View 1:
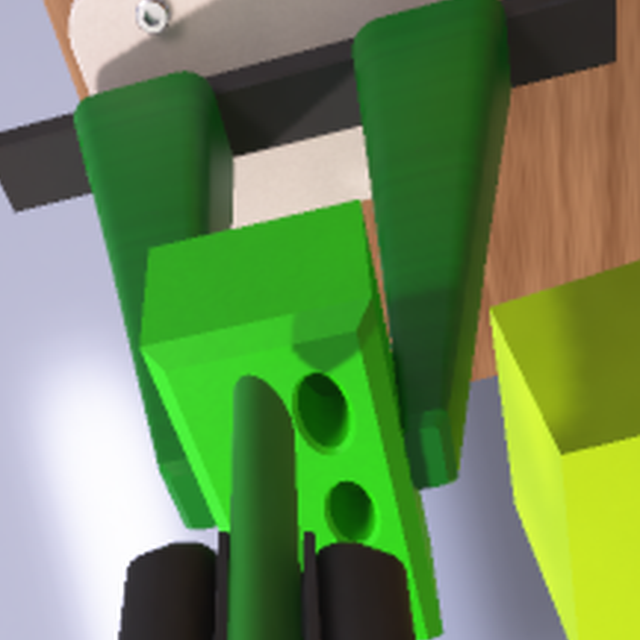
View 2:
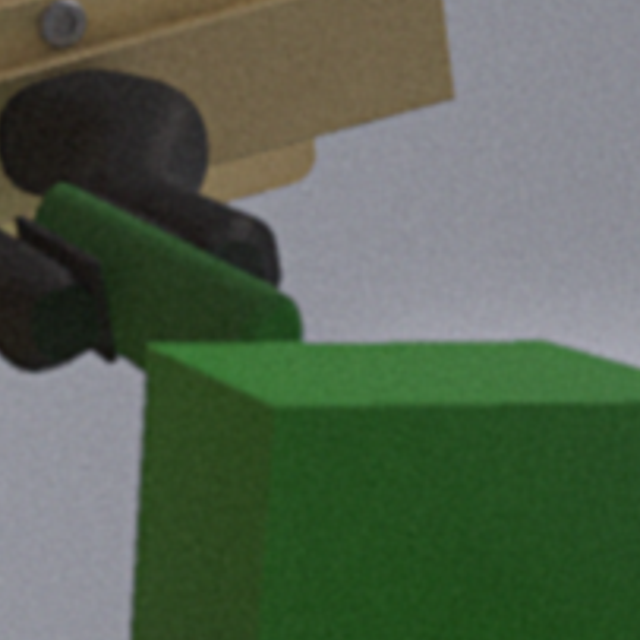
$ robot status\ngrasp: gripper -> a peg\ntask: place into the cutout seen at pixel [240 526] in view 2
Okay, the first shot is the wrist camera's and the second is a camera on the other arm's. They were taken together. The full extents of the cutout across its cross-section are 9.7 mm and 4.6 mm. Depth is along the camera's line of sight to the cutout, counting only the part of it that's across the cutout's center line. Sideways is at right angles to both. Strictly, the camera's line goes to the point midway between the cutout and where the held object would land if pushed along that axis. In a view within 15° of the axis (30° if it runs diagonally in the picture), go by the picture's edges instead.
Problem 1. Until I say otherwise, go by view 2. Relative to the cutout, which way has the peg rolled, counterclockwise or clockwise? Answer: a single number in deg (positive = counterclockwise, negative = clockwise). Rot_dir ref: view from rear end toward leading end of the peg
7.1
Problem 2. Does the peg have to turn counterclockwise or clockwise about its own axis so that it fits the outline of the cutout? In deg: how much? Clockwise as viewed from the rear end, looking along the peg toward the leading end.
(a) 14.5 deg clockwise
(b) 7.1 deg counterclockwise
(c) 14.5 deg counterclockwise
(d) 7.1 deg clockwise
d
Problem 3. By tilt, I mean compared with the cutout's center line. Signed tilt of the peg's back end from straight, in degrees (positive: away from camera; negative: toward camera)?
-3.2°
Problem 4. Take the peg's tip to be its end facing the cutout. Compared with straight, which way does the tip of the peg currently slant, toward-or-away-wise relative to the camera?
Away from the camera
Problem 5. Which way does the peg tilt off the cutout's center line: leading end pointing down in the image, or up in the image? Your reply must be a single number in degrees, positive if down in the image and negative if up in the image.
3.8
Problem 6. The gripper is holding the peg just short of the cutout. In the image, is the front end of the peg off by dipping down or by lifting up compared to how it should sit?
down
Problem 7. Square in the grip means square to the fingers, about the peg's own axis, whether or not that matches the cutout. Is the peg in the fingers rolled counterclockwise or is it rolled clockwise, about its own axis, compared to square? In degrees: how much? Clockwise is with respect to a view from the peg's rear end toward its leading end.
22.0 deg counterclockwise
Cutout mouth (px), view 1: (324,415)
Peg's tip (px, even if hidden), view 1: (264,413)
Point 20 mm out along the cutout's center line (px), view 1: (334,577)
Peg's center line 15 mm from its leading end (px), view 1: (265,531)
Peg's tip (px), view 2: (269,373)
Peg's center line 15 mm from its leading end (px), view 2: (168,311)
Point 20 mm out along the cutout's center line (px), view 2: (113,442)
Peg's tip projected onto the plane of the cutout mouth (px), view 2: (322,396)
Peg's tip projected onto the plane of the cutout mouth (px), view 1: (263,364)
